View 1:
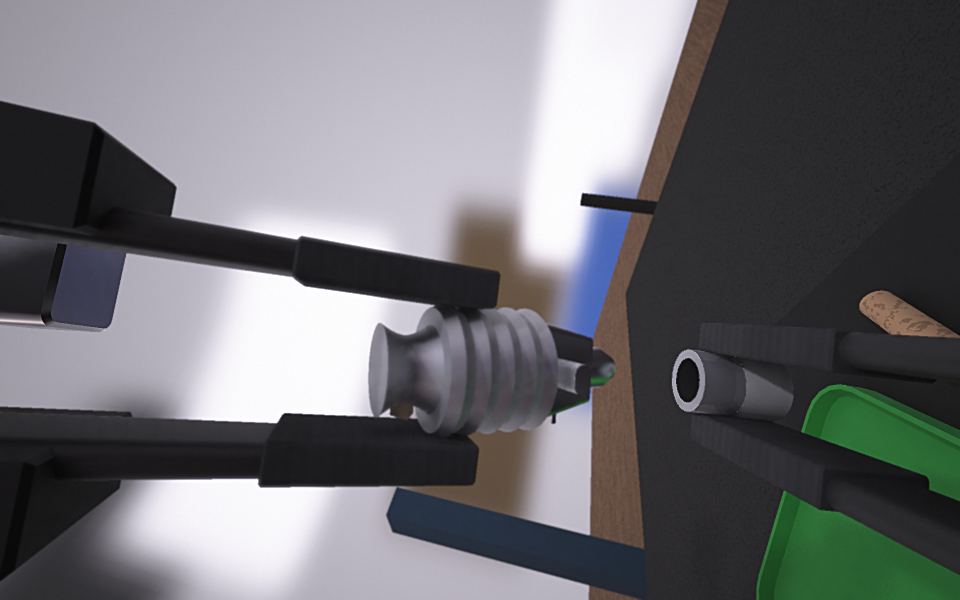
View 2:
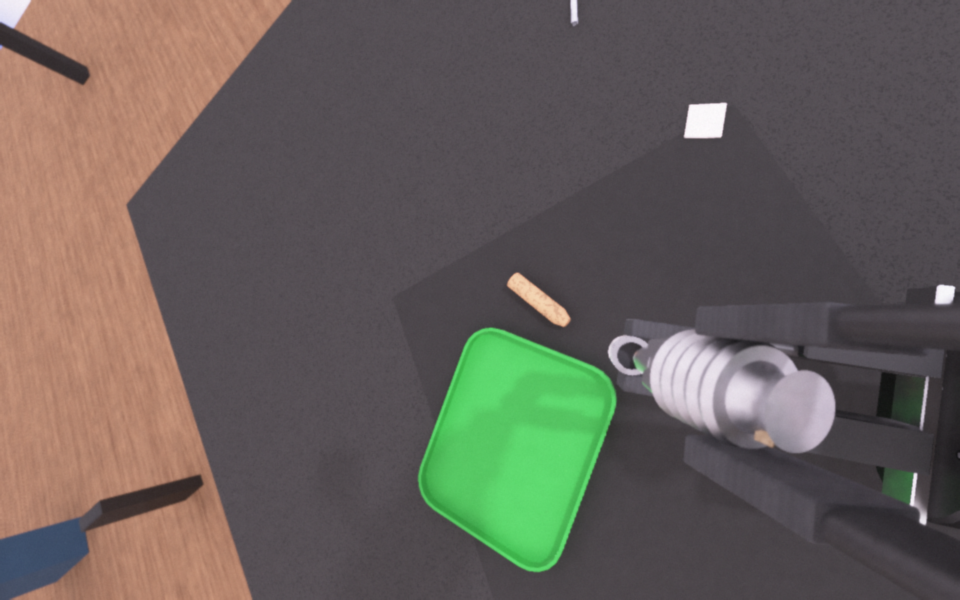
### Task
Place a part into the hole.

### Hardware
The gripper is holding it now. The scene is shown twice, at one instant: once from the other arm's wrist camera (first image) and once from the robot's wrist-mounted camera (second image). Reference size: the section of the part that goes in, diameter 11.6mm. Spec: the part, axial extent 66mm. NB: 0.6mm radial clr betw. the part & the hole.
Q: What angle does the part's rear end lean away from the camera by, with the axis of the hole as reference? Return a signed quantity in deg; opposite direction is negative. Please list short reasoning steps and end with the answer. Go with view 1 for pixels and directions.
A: If it were straight, the part would be seen about 72° from end-on
It's seen about 46° from end-on
Its rear end leans 72 - 46 = 26° toward the camera, so its leading end points away from the camera
Answer: -26
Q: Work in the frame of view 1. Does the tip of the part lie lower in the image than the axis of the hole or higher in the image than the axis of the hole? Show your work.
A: Leading end at (607, 367), hole at (687, 380)
Gap along the axis ≈ 23.9 mm
Pushed straight in, it lands at (689, 376)
Its miss has a component of 3.6 px up in the image
Scale that way ≈ 3.49 px/mm
Offset = 3.6 / 3.49 = 1.0 mm
Answer: higher
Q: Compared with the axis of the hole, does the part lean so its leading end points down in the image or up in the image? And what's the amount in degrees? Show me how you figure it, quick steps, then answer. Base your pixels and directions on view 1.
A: Leading end at (607, 367)
50 mm back along its center line: (445, 368)
If it were straight, that would be at (435, 347)
The difference has a component of 18.2 px down in the image
At about 3.86 px/mm, that's 18.2 / 3.86 = 4.7 mm
Its rear end leans asin(4.7 / 50) = 5° that way, so its leading end points up in the image
Answer: up, 5 degrees
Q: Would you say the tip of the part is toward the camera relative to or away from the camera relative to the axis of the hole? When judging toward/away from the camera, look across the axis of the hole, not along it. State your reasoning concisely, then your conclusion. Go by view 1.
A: Leading end at (607, 367), hole at (687, 380)
Gap along the axis ≈ 23.9 mm
Pushed straight in, it lands at (689, 376)
Its miss has a component of 2.0 px toward the camera
Scale that way ≈ 1.86 px/mm
Offset = 2.0 / 1.86 = 1.1 mm
Answer: toward
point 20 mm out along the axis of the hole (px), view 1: (619, 372)
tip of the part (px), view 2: (641, 357)
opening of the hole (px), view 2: (631, 355)
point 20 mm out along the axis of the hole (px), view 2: (637, 359)
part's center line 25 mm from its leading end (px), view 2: (683, 372)
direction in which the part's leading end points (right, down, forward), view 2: [-0.18, -0.05, 0.98]
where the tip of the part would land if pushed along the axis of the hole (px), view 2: (634, 353)
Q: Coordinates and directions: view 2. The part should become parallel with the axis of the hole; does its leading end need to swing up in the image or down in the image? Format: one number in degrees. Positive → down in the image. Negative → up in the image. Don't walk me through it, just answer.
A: 7
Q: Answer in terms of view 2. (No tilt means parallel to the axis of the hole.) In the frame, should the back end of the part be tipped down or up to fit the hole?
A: up
